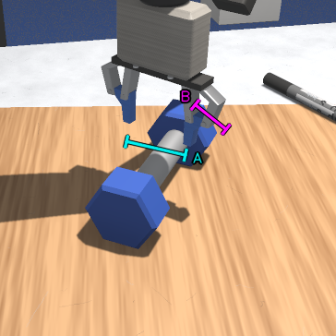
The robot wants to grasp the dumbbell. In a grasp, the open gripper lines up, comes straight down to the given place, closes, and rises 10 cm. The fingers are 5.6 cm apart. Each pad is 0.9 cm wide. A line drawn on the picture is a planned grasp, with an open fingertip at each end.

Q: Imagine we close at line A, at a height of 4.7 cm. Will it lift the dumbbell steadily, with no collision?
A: No.
